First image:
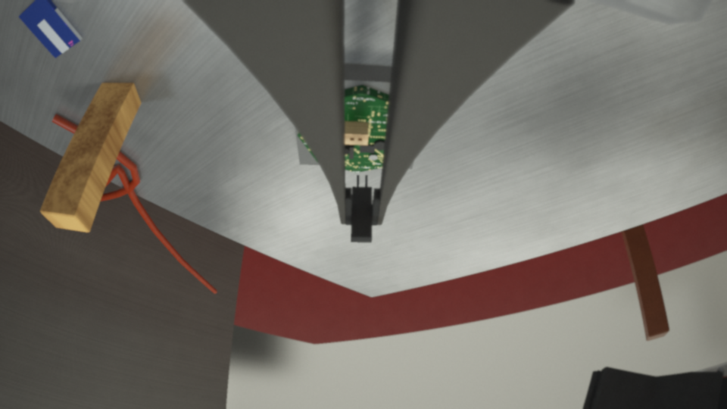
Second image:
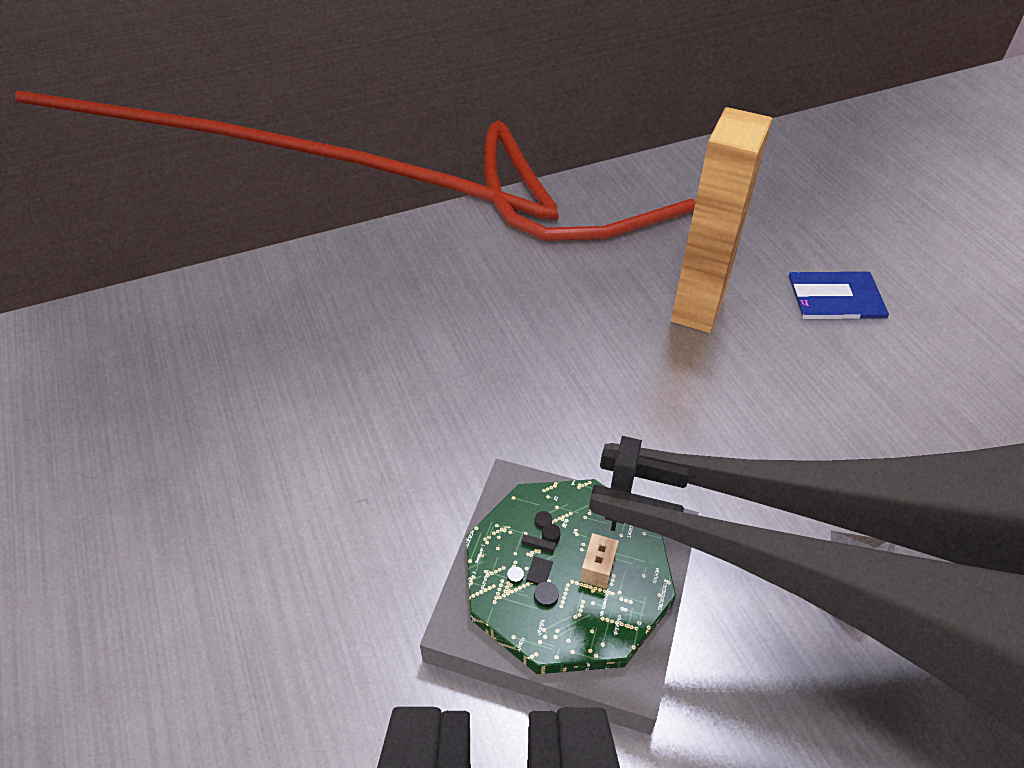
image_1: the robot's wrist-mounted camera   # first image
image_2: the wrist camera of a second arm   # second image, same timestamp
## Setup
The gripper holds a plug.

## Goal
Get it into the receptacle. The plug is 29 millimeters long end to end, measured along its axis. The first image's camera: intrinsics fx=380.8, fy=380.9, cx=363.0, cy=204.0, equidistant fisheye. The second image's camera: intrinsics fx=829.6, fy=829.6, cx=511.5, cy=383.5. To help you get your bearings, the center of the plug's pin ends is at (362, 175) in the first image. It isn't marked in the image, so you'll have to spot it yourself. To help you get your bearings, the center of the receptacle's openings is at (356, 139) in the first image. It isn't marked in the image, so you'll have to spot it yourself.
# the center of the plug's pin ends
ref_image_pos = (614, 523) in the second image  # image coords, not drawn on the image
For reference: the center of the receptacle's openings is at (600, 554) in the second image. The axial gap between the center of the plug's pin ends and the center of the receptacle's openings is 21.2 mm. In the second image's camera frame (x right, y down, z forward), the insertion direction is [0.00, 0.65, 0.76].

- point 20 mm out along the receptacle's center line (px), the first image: (355, 176)
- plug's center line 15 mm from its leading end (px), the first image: (361, 207)
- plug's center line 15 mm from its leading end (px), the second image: (621, 488)
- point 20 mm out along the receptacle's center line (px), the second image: (607, 513)
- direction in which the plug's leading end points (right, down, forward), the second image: [-0.01, 0.65, 0.76]
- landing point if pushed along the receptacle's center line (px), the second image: (606, 565)
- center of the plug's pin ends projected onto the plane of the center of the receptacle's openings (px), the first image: (362, 136)
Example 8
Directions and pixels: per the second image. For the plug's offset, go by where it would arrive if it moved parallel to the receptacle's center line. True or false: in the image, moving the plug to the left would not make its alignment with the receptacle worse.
True
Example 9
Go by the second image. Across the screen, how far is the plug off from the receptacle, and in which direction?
2 mm to the right
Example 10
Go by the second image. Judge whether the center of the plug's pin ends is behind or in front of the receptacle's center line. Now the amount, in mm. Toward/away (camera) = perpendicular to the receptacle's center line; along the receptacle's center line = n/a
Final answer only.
3 mm in front
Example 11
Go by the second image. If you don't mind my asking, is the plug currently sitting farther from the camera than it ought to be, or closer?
closer
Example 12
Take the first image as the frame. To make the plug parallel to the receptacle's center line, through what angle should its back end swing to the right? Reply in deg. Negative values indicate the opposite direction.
0
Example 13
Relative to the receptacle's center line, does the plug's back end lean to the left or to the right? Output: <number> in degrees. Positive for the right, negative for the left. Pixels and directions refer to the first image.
0
